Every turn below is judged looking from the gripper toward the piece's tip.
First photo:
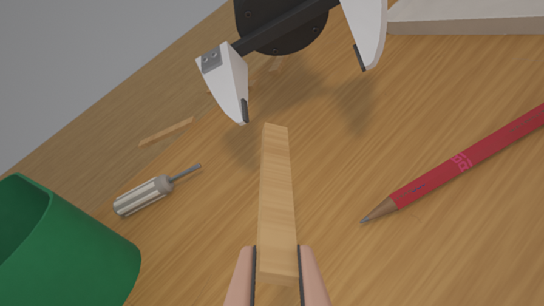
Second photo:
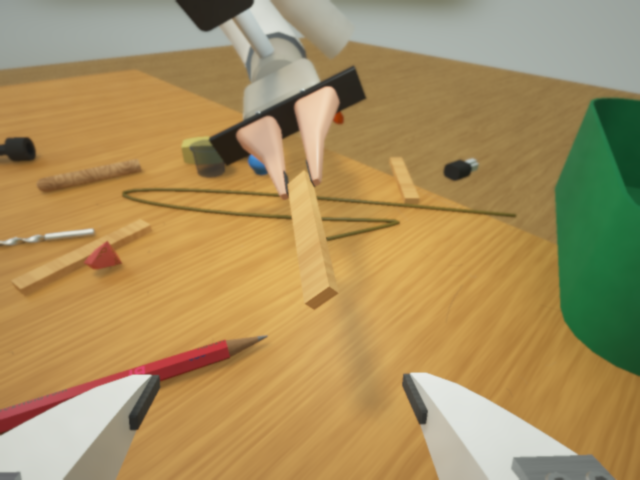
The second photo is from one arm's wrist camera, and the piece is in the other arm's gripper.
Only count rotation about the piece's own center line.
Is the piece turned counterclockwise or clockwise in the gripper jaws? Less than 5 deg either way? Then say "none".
clockwise

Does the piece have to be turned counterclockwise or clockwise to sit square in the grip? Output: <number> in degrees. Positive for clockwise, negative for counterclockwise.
-17
